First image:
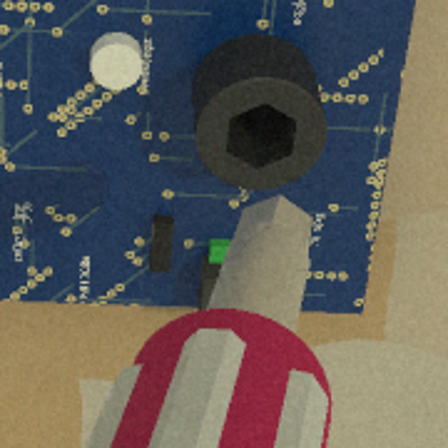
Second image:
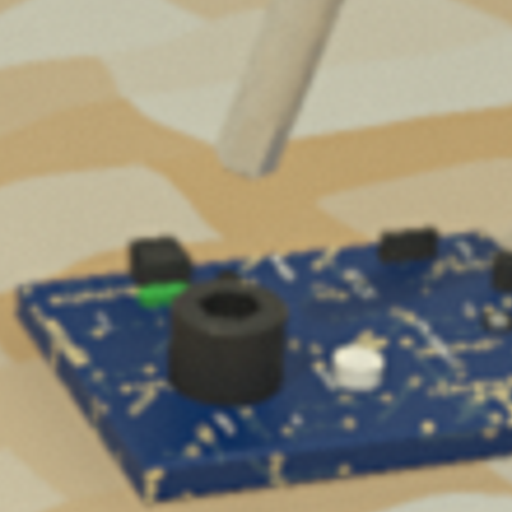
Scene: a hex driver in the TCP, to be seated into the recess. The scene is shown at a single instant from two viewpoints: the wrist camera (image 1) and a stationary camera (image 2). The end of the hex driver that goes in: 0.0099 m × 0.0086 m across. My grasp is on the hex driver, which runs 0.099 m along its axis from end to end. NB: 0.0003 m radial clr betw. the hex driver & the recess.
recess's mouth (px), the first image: (261, 136)
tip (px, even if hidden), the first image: (276, 229)
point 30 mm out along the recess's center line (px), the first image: (281, 262)
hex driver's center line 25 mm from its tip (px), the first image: (252, 314)
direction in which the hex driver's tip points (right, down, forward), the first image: [0.21, -0.40, 0.89]
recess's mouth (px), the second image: (229, 305)
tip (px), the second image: (243, 163)
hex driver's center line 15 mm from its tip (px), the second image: (276, 80)
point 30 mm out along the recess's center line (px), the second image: (241, 127)
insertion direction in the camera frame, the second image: [-0.01, 0.88, 0.47]
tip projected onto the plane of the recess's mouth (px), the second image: (233, 307)
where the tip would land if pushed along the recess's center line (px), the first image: (260, 129)

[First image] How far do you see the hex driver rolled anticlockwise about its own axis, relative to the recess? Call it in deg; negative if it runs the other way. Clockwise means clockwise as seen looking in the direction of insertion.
0

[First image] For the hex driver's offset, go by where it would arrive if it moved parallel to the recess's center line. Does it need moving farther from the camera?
Yes.

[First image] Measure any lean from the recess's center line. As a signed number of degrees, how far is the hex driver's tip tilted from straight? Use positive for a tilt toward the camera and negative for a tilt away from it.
-13°

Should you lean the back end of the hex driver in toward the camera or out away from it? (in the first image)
away

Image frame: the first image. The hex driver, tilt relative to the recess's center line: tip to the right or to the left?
right
